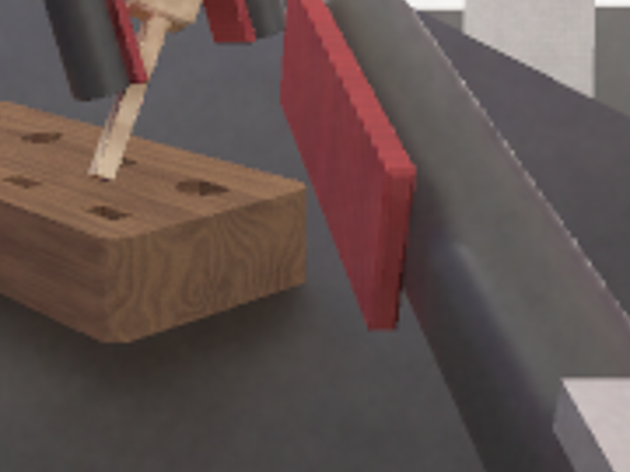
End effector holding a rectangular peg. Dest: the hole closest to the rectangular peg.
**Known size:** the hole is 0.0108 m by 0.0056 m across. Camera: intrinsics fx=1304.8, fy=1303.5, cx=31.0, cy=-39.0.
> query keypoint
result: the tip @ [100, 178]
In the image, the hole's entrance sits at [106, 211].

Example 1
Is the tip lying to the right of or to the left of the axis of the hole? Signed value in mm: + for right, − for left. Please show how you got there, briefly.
Tip at [100, 178], hole at [106, 211]
Gap along the axis ≈ 7.1 mm
Pushed straight in, it lands at [101, 209]
Its miss has a component of 5.7 px left
Scale that way ≈ 4.66 px/mm
Offset = 5.7 / 4.66 = 1.2 mm
Final answer: -1.2
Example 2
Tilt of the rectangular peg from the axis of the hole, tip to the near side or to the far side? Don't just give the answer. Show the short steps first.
If it were straight, the rectangular peg would be seen about 74° from end-on
It's seen about 95° from end-on
Its back end leans 95 - 74 = 21° to the far side, so its tip points to the near side
Final answer: Near side
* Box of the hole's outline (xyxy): [80, 203, 133, 220]
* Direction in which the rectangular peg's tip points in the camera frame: [-0.35, 0.91, -0.23]
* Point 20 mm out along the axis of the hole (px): [105, 120]
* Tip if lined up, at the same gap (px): [106, 179]
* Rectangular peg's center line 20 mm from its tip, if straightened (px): [98, 86]
